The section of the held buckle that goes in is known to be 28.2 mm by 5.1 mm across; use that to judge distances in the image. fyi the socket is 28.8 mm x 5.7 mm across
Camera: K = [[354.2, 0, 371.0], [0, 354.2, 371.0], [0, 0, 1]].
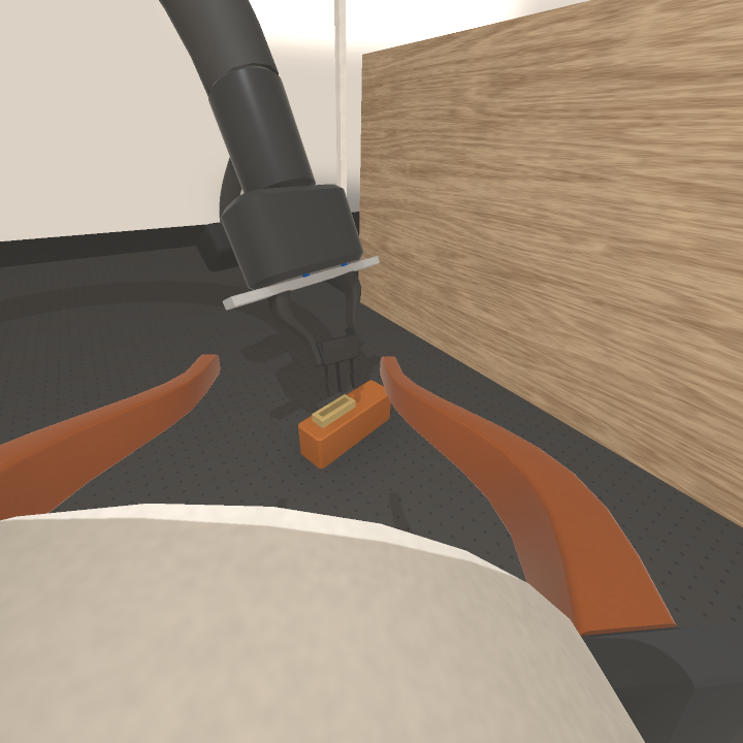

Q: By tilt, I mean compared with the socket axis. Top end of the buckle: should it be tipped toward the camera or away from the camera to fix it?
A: toward

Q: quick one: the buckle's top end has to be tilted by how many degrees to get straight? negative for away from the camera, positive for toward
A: +14°
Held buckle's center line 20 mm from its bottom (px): (340, 366)
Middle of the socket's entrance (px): (334, 406)
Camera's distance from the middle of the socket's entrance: 28.0 cm

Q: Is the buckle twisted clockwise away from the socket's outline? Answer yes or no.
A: Yes

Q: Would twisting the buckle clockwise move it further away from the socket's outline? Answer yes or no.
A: Yes
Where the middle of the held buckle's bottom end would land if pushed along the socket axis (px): (343, 404)
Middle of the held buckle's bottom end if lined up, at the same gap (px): (333, 393)

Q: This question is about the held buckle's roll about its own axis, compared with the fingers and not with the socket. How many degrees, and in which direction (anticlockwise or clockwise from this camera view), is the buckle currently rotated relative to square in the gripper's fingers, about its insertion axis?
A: 10°, clockwise

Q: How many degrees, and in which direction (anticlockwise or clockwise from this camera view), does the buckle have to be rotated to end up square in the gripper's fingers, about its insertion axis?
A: 10°, anticlockwise
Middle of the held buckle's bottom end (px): (343, 391)
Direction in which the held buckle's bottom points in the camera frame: [0.06, 0.94, 0.33]
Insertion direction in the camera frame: [-0.03, 0.84, 0.55]
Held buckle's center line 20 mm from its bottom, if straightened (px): (342, 369)
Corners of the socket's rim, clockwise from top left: (317, 413), (344, 397), (349, 400), (322, 417)

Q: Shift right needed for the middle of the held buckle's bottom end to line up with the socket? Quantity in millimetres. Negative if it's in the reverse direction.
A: -7.2

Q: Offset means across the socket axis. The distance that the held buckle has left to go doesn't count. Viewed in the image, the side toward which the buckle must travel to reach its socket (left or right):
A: Left
